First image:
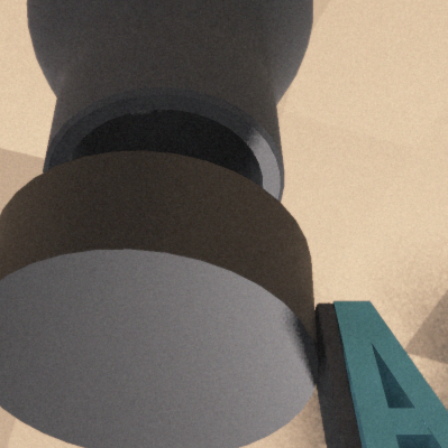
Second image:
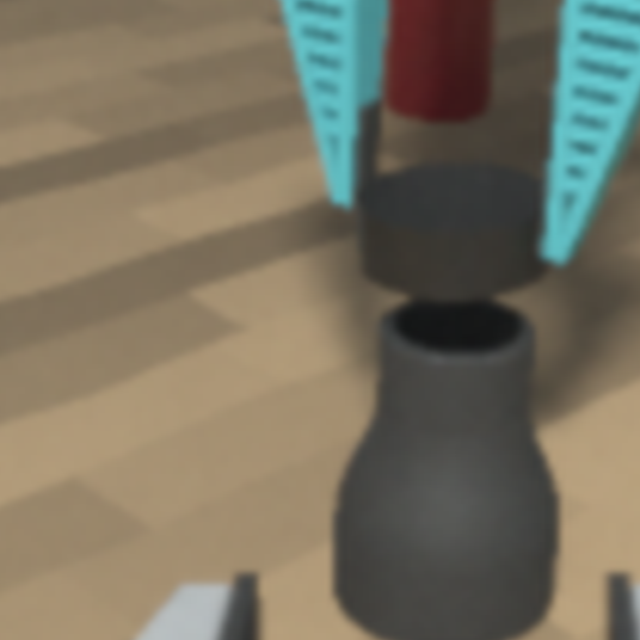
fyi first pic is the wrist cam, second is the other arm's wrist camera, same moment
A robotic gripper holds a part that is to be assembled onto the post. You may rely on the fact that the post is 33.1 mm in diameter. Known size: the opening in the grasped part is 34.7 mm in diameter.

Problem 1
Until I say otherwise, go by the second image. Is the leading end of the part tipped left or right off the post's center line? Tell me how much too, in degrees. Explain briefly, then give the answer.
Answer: Leading end at (455, 261)
10 mm back along its center line: (454, 217)
If it were straight, that would be at (457, 217)
The difference has a component of 2.7 px left
At about 4.89 px/mm, that's 2.7 / 4.89 = 0.6 mm
Its back end leans asin(0.6 / 10) = 3° that way, so its leading end points right
Final answer: 3 degrees right
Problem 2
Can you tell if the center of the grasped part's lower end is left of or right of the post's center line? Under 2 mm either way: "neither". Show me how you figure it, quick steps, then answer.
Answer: Leading end at (455, 261), post at (457, 325)
Gap along the axis ≈ 14.4 mm
Pushed straight on, it lands at (451, 324)
Its miss has a component of 6.0 px left
Scale that way ≈ 4.76 px/mm
Offset = 6.0 / 4.76 = 1.3 mm
Final answer: neither
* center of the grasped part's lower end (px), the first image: (150, 268)
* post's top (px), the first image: (163, 188)
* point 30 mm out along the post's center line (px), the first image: (156, 370)
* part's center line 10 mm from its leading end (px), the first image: (143, 333)
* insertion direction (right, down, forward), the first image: [0.03, -0.66, 0.75]
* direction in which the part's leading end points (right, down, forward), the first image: [0.08, -0.68, 0.73]
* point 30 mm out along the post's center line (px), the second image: (464, 192)
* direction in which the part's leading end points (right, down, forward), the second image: [0.00, 0.93, 0.37]
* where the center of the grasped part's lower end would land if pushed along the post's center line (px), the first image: (154, 190)
